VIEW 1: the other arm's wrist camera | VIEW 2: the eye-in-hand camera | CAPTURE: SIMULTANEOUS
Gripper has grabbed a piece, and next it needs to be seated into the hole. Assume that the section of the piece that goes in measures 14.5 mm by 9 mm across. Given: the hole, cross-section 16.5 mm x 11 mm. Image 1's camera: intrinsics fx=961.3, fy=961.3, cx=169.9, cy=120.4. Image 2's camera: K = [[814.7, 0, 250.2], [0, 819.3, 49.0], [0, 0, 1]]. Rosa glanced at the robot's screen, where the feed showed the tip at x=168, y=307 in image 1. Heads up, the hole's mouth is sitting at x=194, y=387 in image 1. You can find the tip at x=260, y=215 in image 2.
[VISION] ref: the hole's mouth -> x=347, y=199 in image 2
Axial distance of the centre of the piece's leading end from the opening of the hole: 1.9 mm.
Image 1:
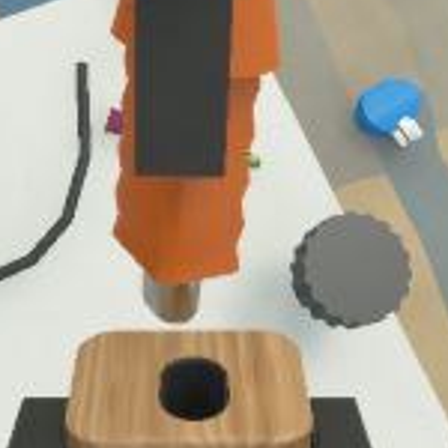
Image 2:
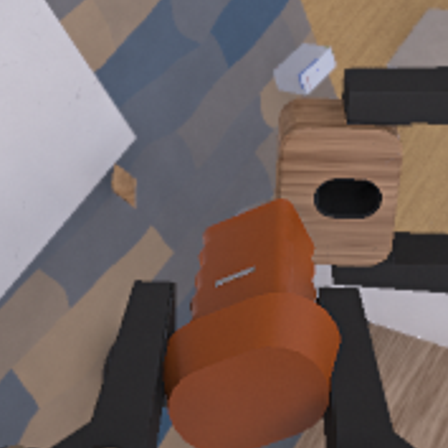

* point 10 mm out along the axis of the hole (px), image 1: x=193, y=340
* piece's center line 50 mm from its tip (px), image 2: x=252, y=342
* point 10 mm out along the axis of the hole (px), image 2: x=351, y=222
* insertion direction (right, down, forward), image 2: [0.02, -0.41, 0.91]
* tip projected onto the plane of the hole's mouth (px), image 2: x=260, y=211
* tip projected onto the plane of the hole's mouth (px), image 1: x=168, y=315
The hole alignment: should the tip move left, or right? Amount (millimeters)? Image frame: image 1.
right, 4.6 mm
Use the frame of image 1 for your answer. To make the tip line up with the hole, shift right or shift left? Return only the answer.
right
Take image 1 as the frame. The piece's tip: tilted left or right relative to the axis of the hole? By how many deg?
left, 5°
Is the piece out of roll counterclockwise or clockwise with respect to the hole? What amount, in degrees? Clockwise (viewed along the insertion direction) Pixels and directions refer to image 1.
counterclockwise, 28°
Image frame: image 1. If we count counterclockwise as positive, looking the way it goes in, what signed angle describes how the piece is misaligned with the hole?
28°
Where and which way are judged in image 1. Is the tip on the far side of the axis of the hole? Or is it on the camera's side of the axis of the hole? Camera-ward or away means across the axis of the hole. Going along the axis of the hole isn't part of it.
far side
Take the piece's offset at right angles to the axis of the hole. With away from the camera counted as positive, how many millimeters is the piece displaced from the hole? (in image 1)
22.7 mm
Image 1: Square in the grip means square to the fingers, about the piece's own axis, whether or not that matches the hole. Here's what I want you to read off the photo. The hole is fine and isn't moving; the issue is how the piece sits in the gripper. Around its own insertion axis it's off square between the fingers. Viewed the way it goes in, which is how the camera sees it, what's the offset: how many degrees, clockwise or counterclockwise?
28 degrees counterclockwise
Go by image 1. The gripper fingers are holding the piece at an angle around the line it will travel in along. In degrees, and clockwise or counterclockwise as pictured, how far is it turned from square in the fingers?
28 degrees, counterclockwise
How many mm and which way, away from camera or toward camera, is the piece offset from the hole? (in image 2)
2.2 mm away from the camera.
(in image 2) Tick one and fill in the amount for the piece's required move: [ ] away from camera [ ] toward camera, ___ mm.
Toward camera, 2.2 mm
